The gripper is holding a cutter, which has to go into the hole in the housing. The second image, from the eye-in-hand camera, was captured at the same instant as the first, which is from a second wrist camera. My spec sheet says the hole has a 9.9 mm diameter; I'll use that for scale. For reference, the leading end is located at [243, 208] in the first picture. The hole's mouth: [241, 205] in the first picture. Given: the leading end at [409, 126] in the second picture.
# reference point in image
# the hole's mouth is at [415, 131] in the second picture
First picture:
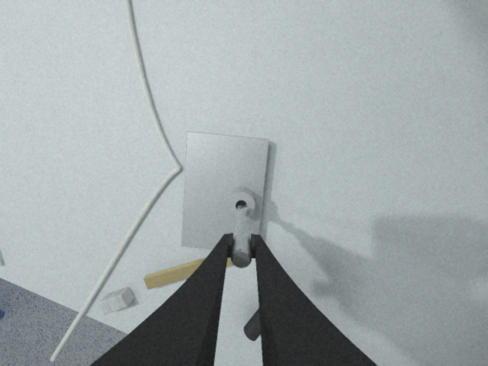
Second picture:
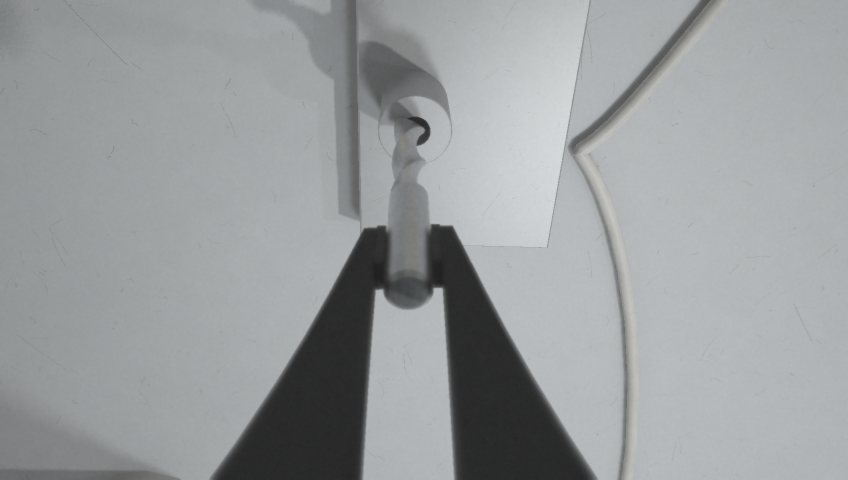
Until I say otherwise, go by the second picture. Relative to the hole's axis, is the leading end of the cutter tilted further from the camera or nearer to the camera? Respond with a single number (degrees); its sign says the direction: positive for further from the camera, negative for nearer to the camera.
0
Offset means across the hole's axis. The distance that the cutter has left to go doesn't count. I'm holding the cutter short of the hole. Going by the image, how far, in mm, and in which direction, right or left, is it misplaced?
1.8 mm, left
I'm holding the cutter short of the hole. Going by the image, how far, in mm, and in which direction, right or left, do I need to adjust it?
1.8 mm, right
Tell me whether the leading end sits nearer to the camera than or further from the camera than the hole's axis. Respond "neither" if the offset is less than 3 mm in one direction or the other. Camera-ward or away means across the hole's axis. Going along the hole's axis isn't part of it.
neither
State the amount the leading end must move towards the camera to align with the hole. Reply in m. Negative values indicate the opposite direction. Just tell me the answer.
-0.0021
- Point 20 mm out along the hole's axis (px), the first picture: [240, 212]
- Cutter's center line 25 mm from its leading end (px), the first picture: [242, 217]
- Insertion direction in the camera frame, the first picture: [0.01, -0.16, 0.99]
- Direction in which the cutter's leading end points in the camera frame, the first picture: [0.01, -0.15, 0.99]
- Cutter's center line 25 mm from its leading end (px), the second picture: [409, 158]
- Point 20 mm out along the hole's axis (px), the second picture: [415, 156]
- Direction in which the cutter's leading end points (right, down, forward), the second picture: [-0.02, -0.53, 0.85]
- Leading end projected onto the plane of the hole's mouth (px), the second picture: [409, 125]
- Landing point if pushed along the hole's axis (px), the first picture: [243, 208]
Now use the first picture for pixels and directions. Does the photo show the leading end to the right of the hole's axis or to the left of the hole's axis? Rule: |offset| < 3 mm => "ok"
ok
